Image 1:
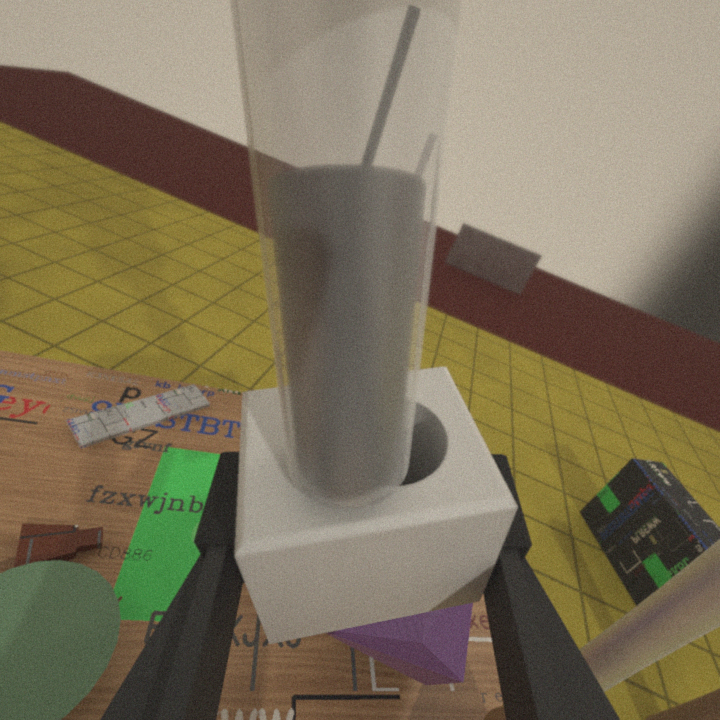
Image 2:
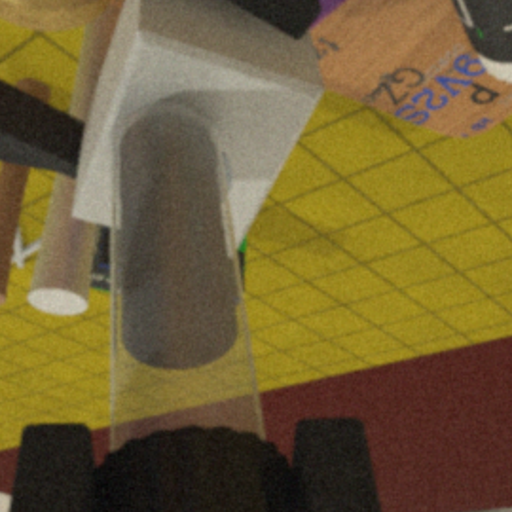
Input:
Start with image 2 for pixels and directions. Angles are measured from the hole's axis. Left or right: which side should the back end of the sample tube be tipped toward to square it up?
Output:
Left

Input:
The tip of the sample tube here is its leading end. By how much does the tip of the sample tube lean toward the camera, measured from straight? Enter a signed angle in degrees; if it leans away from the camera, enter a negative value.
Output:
3.1°

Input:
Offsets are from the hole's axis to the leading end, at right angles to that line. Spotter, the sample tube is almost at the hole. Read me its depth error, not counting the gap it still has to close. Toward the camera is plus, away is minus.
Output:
+8.2 mm

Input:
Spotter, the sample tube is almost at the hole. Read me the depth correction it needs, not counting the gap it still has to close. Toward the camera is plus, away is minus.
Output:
-8.2 mm

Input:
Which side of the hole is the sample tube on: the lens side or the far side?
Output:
the lens side

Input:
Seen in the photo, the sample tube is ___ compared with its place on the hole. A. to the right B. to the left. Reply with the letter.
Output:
B

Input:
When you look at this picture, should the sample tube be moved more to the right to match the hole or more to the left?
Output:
right
